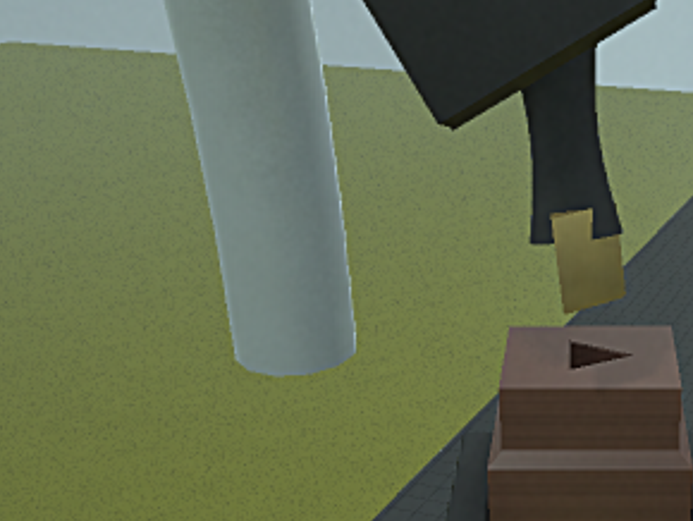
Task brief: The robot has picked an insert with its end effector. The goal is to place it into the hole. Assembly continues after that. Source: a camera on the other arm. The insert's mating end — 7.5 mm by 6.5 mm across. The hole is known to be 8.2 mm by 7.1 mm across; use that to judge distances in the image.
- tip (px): (584, 302)
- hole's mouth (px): (590, 355)
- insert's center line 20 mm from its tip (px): (560, 101)
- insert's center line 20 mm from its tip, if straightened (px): (583, 101)
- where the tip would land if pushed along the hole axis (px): (584, 400)
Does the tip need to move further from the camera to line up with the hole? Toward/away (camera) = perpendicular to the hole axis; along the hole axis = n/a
yes
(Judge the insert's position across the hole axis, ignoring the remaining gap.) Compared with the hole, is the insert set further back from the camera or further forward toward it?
Further forward
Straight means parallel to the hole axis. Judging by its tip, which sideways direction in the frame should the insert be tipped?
Left
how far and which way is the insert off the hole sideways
1 mm left
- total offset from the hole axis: 12 mm
